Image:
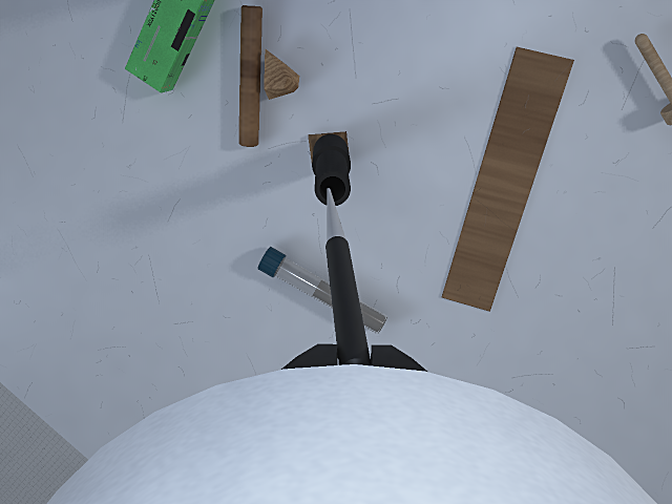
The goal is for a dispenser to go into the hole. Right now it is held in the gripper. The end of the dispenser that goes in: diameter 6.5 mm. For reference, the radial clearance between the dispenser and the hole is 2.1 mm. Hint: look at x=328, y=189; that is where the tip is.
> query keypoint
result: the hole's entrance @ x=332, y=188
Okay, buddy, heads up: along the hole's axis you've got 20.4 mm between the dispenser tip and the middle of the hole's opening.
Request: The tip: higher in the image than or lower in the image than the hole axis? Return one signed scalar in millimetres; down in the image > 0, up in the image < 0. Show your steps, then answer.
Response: Tip at x=328, y=189, hole at x=332, y=188
Gap along the axis ≈ 20.4 mm
Pushed straight in, it lands at x=328, y=178
Its miss has a component of 10.6 px up in the image
Scale that way ≈ 2.38 px/mm
Offset = 10.6 / 2.38 = 4.5 mm
Answer: -4.5

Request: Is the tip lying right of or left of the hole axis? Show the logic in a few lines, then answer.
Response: Tip at x=328, y=189, hole at x=332, y=188
Gap along the axis ≈ 20.4 mm
Pushed straight in, it lands at x=328, y=178
Its miss has a component of 4.3 px left
Scale that way ≈ 2.42 px/mm
Offset = 4.3 / 2.42 = 1.8 mm
Answer: Left

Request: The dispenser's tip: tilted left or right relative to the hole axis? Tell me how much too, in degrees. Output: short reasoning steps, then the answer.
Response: Tip at x=328, y=189
50 mm back along its center line: x=336, y=245
If it were straight, that would be at x=329, y=226
The difference has a component of 7.5 px right
At about 3.2 px/mm, that's 7.5 / 3.2 = 2.3 mm
Its rear end leans asin(2.3 / 50) = 3° that way, so its tip points left
Answer: 3° left

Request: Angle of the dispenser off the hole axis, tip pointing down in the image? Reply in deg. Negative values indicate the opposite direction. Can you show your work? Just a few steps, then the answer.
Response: Tip at x=328, y=189
50 mm back along its center line: x=336, y=245
If it were straight, that would be at x=329, y=226
The difference has a component of 19.1 px down in the image
At about 3.06 px/mm, that's 19.1 / 3.06 = 6.2 mm
Its rear end leans asin(6.2 / 50) = 7° that way, so its tip points up in the image
Answer: -7
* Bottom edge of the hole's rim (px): x=332, y=201
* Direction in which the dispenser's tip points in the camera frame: [-0.06, -0.43, 0.90]
